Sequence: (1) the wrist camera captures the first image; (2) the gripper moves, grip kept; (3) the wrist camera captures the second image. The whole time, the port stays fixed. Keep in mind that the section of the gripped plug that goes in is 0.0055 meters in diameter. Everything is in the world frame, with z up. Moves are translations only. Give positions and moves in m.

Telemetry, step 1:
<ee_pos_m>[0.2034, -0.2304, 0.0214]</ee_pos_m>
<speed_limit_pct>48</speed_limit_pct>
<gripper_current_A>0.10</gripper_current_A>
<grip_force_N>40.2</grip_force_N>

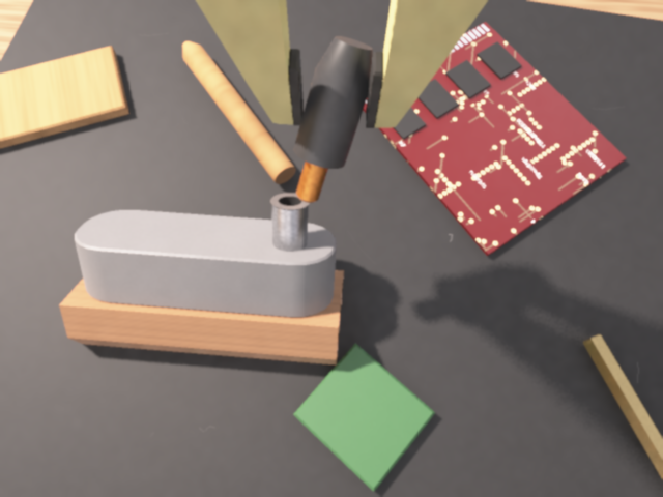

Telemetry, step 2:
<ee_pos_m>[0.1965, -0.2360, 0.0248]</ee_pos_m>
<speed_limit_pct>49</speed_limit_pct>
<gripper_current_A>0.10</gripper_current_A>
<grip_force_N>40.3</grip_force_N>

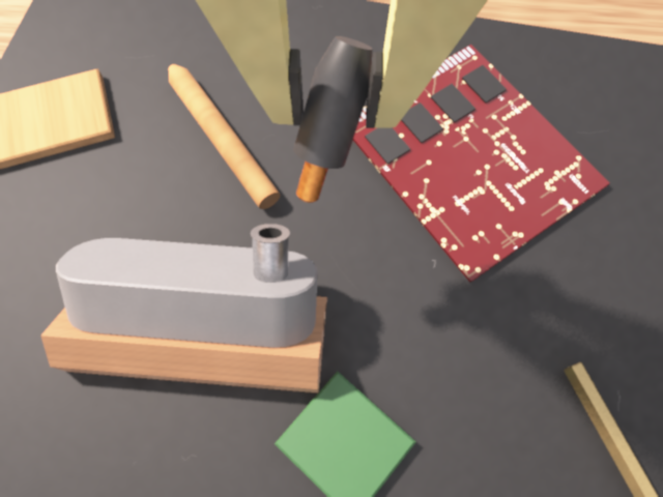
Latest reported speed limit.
49%
